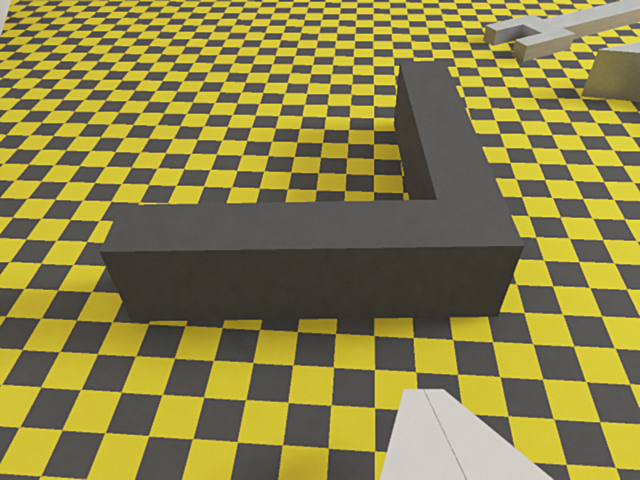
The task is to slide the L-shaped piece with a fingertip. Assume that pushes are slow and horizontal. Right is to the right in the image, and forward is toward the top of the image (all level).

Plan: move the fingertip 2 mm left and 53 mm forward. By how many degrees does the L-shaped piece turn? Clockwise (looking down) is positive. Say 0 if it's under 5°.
0

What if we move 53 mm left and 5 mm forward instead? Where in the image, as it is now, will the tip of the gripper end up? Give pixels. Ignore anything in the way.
[201, 383]
